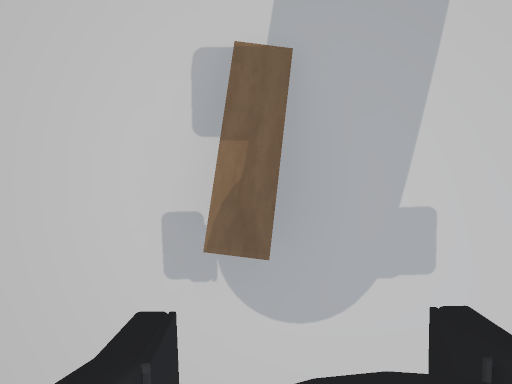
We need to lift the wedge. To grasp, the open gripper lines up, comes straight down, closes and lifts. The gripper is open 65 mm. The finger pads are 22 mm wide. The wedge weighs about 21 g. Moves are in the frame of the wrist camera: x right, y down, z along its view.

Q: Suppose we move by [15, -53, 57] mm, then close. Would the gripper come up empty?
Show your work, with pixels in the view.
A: Open fingertips: [243, 164] and [409, 160]
Their height above the table: 15 mm
Way in: a finger hits the wedge at [218, 194].
Answer: Yes

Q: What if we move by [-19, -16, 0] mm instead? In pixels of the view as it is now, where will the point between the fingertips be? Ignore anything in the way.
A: [228, 288]

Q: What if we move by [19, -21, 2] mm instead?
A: [373, 266]

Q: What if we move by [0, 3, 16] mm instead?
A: [295, 341]
